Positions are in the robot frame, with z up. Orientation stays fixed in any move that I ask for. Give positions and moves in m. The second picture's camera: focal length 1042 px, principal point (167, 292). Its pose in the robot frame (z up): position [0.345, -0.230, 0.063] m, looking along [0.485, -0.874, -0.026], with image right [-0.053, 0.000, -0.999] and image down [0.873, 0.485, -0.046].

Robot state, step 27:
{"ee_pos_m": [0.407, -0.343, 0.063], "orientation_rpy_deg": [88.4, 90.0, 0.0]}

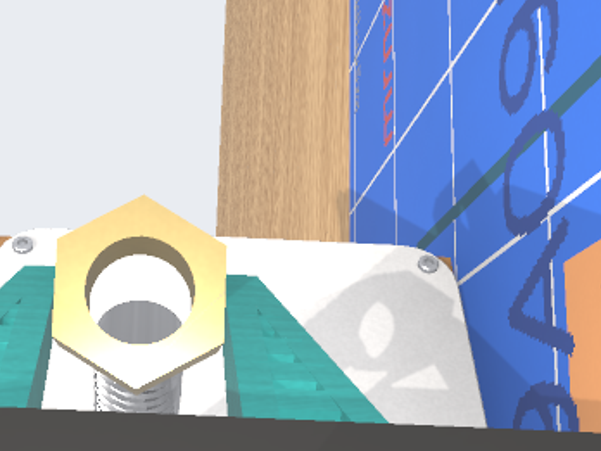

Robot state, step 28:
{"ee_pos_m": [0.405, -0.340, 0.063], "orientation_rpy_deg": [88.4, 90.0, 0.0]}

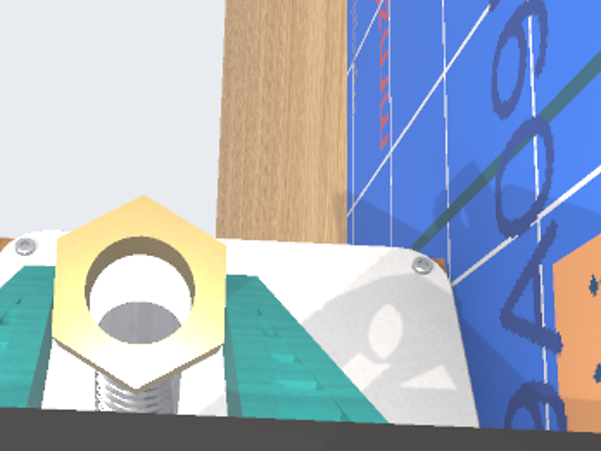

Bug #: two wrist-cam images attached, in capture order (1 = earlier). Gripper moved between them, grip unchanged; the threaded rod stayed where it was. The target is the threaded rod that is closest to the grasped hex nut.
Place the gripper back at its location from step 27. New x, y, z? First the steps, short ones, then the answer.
Now at [0.405, -0.340, 0.063]
Move by [0.002, -0.003, 0.000]
x: 0.405 + 0.002 = 0.407
y: -0.340 - 0.003 = -0.343
z: 0.063 + 0.000 = 0.063
=> [0.407, -0.343, 0.063]
